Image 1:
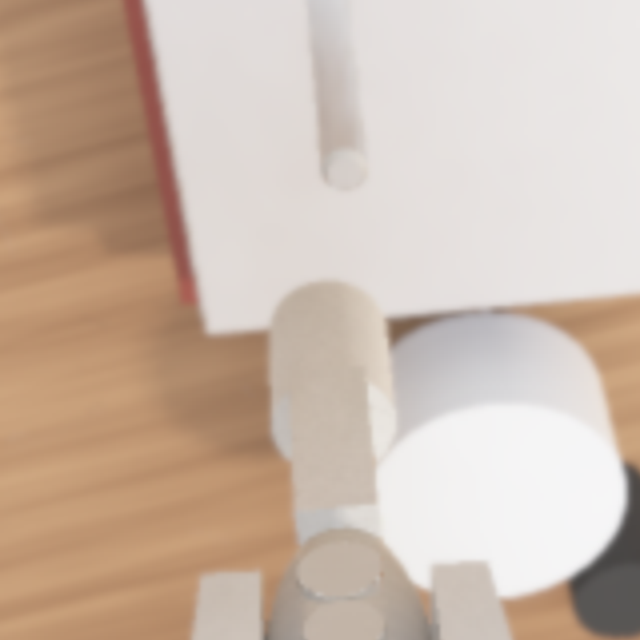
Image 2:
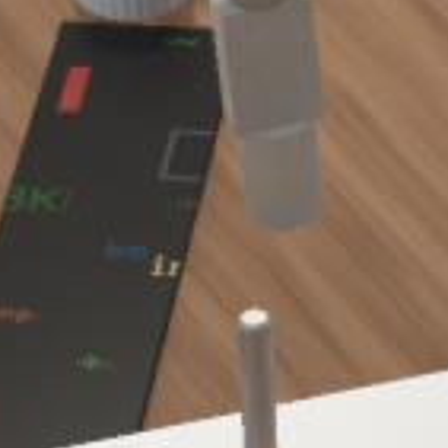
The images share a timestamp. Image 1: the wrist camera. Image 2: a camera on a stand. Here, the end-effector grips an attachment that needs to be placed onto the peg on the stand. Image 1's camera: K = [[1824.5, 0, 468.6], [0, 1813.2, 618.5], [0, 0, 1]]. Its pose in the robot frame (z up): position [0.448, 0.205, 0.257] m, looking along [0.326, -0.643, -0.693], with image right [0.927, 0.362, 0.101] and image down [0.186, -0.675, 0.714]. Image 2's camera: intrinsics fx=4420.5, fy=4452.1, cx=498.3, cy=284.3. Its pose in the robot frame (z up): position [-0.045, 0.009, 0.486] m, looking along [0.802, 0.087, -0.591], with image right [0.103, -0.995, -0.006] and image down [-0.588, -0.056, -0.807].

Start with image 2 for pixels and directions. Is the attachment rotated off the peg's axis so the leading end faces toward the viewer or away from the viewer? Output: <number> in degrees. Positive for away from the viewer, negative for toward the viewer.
1

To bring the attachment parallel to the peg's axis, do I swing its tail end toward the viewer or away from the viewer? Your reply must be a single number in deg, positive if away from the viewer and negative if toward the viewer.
1

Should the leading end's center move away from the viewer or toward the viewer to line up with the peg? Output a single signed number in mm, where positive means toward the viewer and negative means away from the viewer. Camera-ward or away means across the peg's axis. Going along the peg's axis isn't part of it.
-2

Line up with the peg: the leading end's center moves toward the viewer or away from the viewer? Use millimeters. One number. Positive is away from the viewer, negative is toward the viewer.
2

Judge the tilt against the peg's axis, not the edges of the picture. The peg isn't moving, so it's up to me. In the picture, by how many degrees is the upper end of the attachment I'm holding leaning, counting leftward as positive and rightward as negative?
4°

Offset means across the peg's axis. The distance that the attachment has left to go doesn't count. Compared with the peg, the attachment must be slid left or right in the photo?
Left

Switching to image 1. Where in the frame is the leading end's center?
(327, 328)

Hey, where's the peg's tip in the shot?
(345, 173)

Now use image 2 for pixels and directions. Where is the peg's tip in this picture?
(254, 317)

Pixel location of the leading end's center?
(285, 208)

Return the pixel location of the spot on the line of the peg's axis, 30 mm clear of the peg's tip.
(246, 154)

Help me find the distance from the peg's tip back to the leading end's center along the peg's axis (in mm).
21

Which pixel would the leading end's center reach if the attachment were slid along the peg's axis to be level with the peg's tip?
(290, 323)

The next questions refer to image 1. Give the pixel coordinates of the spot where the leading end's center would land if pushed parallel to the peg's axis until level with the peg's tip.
(318, 213)

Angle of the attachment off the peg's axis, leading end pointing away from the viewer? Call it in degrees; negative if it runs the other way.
4

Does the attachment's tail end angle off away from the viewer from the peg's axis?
No
